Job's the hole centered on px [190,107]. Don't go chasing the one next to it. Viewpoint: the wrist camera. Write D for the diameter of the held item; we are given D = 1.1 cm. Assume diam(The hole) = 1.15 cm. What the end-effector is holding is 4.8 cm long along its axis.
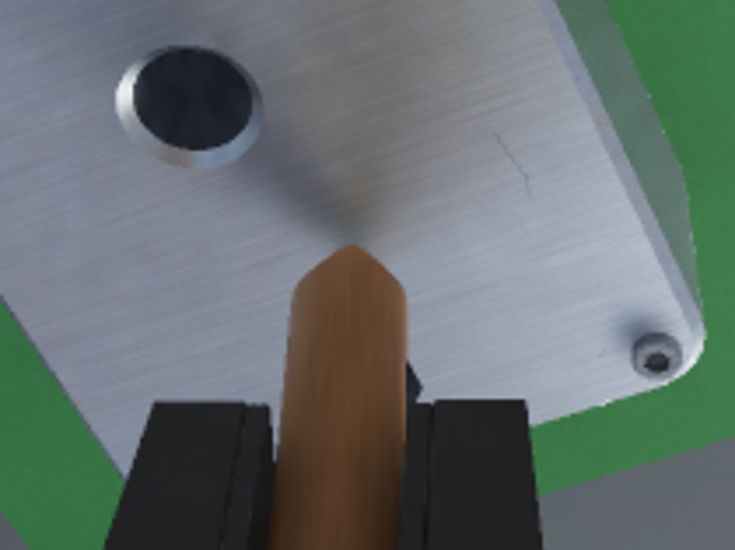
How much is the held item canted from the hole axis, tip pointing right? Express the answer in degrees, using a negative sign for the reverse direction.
-3

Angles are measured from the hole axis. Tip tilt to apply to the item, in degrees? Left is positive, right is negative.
-3°

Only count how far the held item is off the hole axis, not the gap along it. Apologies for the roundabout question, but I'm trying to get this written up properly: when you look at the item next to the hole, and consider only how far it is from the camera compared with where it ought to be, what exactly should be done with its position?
Move it closer to the camera

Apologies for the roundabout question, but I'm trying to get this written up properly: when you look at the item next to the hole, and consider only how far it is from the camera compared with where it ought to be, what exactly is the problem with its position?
It's too far from the camera

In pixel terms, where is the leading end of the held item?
(351, 261)

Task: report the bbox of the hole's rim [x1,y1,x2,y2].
[130, 56, 250, 157]

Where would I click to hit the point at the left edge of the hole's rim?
(130, 96)

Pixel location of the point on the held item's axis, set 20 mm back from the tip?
(344, 404)

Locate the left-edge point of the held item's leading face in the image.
(331, 258)

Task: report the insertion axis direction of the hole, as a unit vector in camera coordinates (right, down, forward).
[0.01, -0.46, 0.89]

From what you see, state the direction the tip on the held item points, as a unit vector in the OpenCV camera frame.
[-0.04, -0.45, 0.89]

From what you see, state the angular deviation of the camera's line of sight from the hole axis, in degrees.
35

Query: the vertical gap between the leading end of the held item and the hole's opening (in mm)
2

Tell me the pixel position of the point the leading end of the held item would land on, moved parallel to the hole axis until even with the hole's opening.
(353, 248)

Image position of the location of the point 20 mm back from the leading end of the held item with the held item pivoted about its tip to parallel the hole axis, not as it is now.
(333, 404)

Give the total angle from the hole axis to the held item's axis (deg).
3
